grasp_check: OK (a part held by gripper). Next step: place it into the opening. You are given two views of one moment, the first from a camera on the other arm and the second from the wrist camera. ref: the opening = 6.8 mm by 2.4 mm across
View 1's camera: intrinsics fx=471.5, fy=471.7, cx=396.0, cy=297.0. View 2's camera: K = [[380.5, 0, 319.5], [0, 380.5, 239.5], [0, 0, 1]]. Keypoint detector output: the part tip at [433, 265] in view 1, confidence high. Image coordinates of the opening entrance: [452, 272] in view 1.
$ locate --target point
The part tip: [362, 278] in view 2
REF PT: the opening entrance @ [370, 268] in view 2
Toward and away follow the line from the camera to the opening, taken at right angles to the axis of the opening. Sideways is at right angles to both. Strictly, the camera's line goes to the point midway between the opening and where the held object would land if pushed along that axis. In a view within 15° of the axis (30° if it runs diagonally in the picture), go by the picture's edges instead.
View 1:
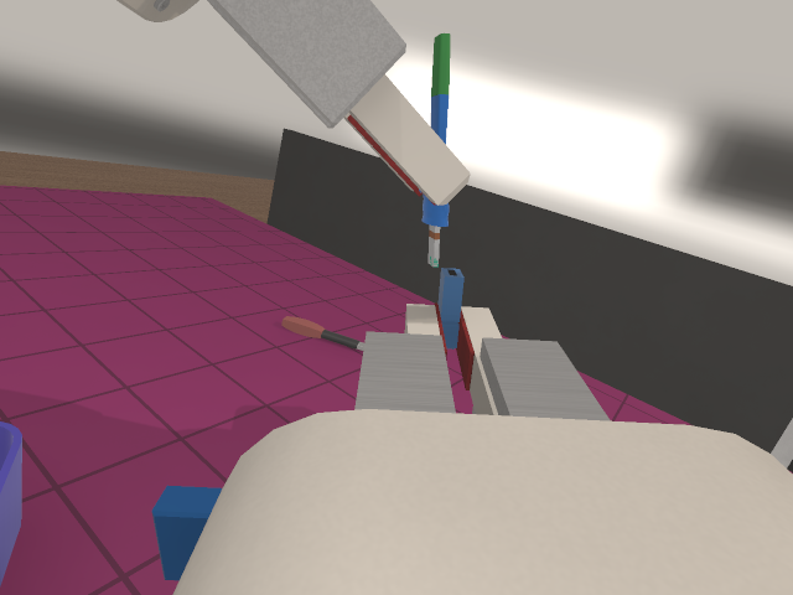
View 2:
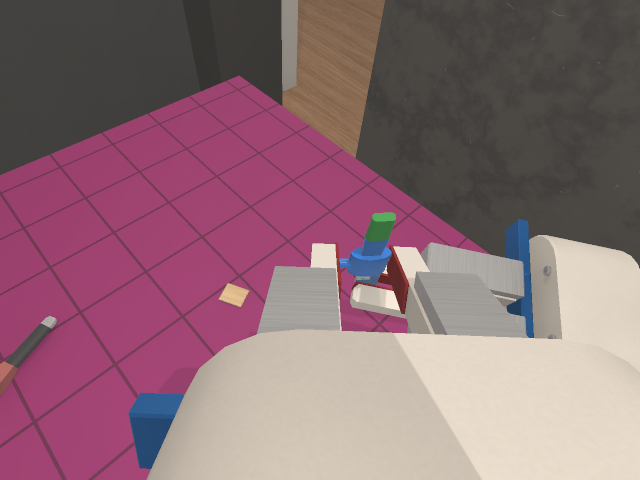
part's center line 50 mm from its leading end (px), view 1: [440, 93]
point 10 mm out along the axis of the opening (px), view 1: [455, 240]
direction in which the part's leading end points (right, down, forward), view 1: [-0.02, 0.95, 0.30]
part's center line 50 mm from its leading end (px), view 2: [377, 235]
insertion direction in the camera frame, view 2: [-0.02, 0.42, 0.91]
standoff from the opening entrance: 1 mm
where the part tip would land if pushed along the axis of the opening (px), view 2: [362, 279]
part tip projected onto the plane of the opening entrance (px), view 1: [432, 269]
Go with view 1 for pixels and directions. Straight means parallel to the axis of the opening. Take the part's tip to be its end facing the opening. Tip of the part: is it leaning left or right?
Right.
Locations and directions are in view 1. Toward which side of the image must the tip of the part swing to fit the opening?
Left
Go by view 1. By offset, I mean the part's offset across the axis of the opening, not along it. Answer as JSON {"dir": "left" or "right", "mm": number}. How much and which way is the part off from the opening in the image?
{"dir": "left", "mm": 6}
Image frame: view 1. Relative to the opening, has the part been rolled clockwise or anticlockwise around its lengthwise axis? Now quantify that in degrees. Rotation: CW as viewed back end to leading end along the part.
anticlockwise, 12°
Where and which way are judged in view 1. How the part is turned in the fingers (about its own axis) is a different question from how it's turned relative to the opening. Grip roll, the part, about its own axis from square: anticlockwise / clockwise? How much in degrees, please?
anticlockwise, 4°
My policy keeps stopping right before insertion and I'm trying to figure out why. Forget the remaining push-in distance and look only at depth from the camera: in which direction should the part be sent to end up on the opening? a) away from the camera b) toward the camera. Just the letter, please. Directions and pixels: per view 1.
b
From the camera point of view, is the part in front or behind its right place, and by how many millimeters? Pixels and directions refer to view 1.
Behind, 2 mm
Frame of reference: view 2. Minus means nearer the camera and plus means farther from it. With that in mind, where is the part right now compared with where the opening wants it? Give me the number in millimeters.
-6 mm
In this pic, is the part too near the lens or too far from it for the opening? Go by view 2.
Too near
